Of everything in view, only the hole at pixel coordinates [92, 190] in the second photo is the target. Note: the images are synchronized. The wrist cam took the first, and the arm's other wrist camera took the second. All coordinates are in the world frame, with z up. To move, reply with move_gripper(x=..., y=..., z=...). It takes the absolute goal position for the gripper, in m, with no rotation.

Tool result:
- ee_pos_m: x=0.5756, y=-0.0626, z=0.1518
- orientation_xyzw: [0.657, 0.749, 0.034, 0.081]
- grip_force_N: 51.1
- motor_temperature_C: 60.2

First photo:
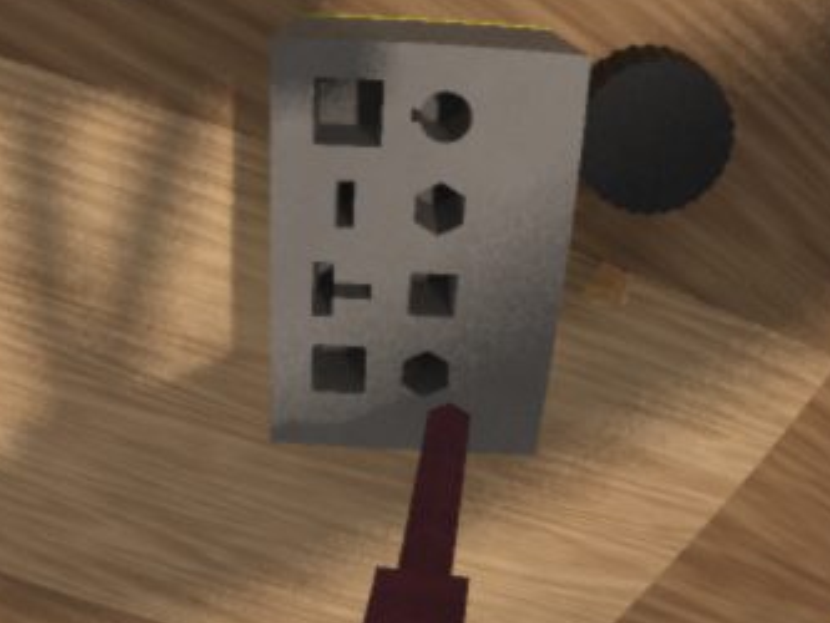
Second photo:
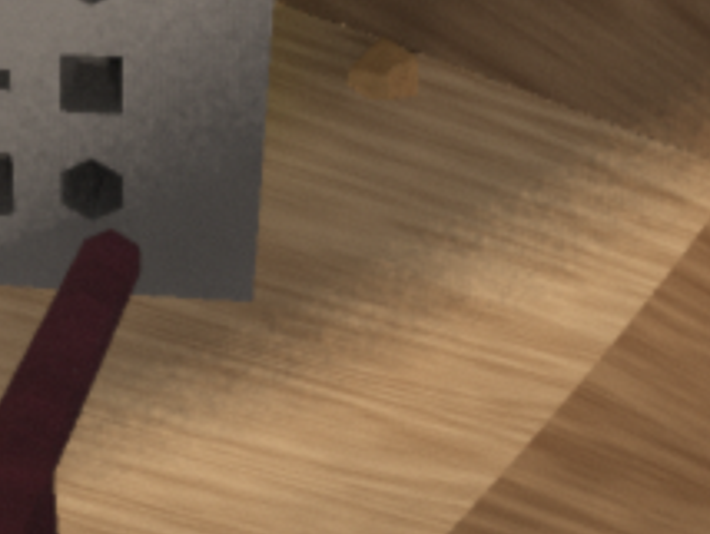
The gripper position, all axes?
x=0.5756, y=-0.0626, z=0.1518

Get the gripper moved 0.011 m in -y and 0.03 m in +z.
move_gripper(x=0.5756, y=-0.0736, z=0.1818)
